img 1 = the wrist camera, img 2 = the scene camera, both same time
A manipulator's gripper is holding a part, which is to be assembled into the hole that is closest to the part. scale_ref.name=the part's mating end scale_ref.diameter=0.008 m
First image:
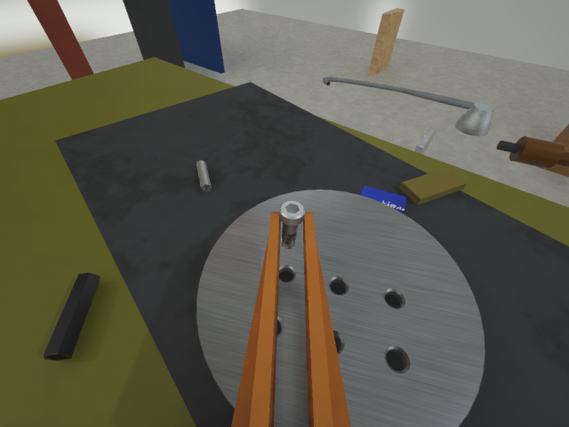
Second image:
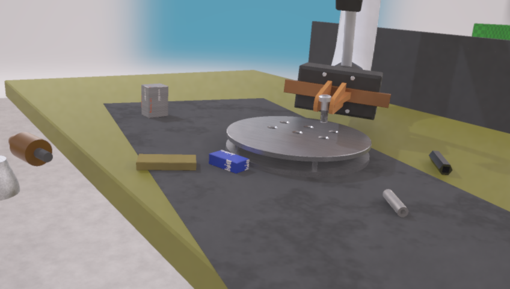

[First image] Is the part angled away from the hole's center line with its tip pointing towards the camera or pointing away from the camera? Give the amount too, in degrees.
Towards, 2°
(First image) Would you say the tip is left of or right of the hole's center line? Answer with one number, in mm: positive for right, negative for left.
0
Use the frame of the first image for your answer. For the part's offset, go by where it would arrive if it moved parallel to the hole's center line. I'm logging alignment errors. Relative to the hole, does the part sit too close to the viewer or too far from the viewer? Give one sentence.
It sits too far from the viewer.
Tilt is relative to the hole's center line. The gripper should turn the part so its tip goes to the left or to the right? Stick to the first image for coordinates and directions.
So the tip goes to the right.
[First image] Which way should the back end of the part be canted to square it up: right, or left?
It should be canted left.
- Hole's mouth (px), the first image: (286, 273)
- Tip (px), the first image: (287, 243)
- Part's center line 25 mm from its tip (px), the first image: (291, 212)
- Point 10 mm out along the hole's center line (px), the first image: (286, 264)
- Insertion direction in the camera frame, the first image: [-0.02, 0.67, 0.74]
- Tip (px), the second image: (323, 121)
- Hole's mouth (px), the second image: (323, 137)
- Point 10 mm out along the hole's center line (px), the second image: (324, 128)
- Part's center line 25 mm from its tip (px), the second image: (325, 98)
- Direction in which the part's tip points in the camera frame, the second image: [0.00, 0.95, 0.31]
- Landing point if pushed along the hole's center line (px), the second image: (321, 139)
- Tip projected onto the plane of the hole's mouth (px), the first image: (287, 262)
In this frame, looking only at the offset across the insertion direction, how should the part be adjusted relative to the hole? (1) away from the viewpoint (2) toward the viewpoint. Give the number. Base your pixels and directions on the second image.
1
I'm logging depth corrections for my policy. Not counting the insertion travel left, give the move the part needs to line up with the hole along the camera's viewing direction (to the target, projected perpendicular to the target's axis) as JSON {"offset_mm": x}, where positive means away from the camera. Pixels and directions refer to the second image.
{"offset_mm": 8}
